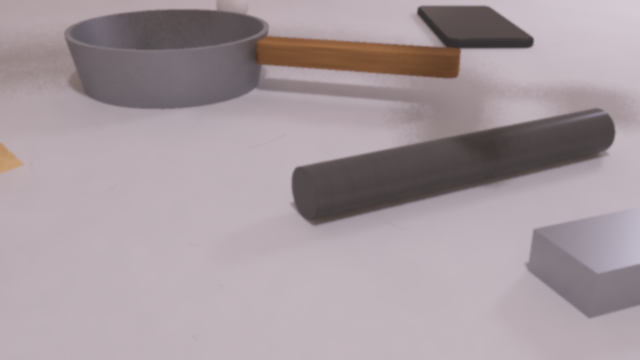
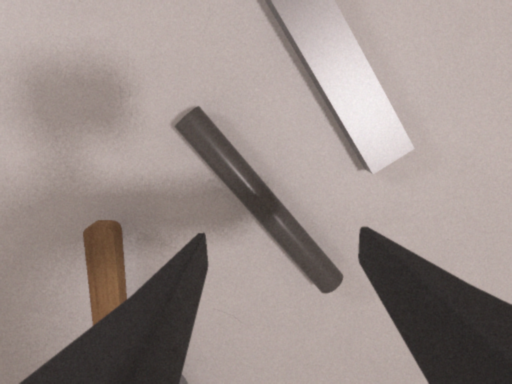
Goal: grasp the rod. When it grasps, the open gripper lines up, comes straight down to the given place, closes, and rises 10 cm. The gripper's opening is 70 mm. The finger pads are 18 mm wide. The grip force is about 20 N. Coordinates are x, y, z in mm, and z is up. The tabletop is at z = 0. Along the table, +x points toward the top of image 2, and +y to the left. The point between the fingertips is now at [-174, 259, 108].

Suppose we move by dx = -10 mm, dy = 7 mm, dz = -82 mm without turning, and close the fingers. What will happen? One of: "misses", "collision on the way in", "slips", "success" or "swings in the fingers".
misses

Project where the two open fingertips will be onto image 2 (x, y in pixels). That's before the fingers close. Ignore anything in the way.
[214, 212] and [310, 208]

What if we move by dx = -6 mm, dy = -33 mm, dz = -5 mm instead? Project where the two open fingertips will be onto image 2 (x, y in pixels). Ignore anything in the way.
[278, 256] and [423, 251]

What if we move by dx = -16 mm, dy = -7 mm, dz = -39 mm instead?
[229, 245] and [346, 241]

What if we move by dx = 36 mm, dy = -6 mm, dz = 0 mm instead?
[217, 173] and [379, 166]

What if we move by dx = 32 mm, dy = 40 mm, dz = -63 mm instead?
[157, 158] and [268, 154]

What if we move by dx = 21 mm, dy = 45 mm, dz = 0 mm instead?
[103, 206] and [260, 200]

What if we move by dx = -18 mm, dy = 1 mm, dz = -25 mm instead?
[213, 260] and [339, 255]

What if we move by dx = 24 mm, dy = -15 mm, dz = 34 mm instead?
[232, 229] and [441, 221]

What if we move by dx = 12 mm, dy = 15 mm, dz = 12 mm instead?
[166, 235] and [335, 229]
